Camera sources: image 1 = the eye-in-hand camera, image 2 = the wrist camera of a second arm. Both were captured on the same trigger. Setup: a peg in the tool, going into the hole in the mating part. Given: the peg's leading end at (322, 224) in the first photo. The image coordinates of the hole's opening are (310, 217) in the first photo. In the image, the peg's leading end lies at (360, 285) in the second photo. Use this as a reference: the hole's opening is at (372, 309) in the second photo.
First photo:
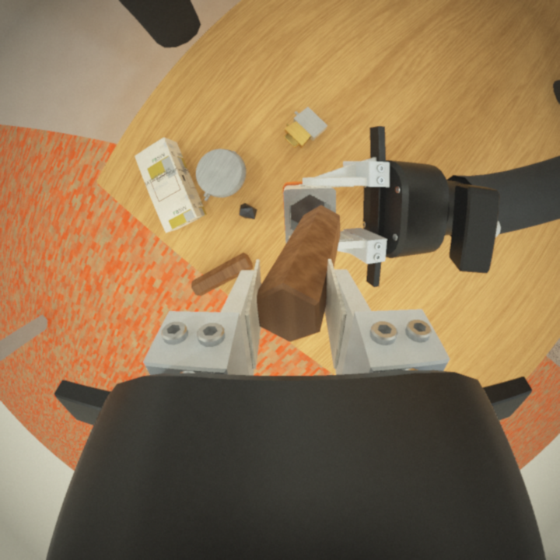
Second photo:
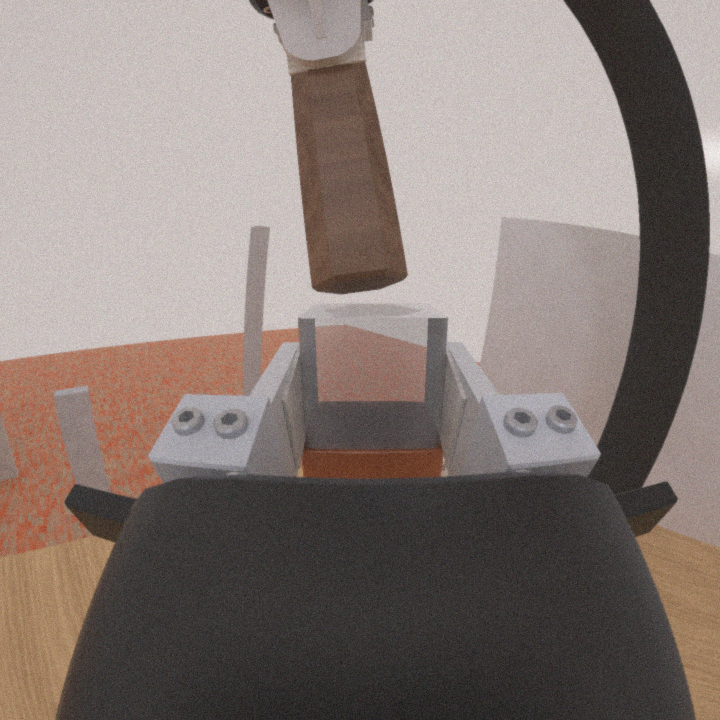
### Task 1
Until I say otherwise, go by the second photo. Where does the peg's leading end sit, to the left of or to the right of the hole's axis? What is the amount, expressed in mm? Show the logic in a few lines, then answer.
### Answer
Tip at (360, 285), hole at (372, 309)
Gap along the axis ≈ 6.8 mm
Pushed straight in, it lands at (360, 312)
Its miss has a component of 11.4 px to the left
Scale that way ≈ 3.75 px/mm
Offset = 11.4 / 3.75 = 3.0 mm
Answer: 3.0 mm left

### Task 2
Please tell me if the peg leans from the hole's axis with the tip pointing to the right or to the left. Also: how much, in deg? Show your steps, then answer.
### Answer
Tip at (360, 285)
50 mm back along its center line: (337, 126)
If it were straight, that would be at (359, 103)
The difference has a component of 24.2 px to the left
At about 3.61 px/mm, that's 24.2 / 3.61 = 6.7 mm
Its tail end leans asin(6.7 / 50) = 8° that way, so its tip points to the right
Answer: 8° right

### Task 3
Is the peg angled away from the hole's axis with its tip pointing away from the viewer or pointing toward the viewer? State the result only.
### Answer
Toward

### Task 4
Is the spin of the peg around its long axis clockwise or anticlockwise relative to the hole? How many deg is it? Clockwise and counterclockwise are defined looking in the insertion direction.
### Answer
2° anticlockwise

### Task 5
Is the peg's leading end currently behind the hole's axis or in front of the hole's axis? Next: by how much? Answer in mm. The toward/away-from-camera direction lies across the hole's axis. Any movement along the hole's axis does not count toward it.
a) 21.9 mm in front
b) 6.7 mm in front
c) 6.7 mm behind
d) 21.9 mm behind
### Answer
b

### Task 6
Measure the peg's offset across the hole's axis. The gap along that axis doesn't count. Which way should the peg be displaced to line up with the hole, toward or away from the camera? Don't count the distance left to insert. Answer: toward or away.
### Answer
away
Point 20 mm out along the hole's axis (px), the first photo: (312, 224)
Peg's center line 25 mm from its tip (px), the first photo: (316, 240)
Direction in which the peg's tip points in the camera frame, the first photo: [0.27, -0.52, 0.81]
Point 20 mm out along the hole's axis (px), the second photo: (372, 236)
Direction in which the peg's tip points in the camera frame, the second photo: [0.14, 0.99, 0.03]
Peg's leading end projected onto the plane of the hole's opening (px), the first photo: (321, 222)

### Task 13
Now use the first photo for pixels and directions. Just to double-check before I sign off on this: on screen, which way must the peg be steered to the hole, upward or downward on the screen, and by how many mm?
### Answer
Upward, 2.7 mm

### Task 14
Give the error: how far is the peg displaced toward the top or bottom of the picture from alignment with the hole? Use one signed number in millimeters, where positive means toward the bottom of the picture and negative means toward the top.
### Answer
+2.7 mm
